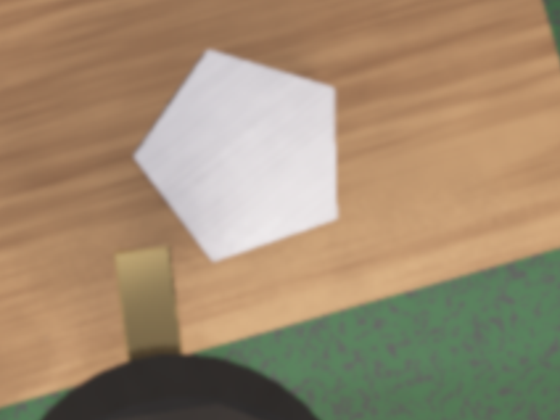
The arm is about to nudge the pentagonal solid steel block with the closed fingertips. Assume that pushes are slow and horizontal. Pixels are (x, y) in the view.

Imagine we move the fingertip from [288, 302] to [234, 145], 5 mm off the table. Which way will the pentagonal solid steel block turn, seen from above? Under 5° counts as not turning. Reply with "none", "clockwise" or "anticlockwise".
none
